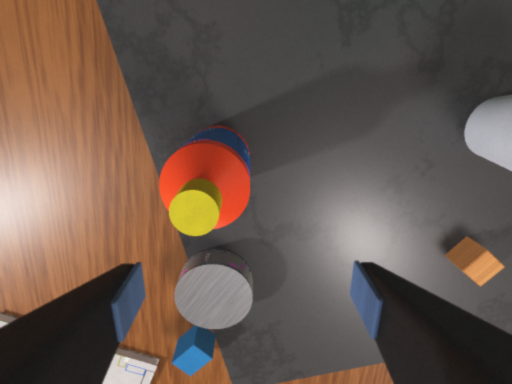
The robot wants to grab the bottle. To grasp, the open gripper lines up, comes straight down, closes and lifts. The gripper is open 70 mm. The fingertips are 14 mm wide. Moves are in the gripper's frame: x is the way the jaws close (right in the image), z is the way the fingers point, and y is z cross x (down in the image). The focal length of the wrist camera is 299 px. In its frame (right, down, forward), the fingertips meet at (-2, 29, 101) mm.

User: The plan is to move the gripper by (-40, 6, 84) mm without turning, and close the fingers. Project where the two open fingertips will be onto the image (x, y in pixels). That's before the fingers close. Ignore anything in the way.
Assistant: (123, 205) and (239, 205)

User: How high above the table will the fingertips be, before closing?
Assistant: 136 mm

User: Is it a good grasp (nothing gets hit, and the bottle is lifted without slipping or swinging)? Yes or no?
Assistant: Yes
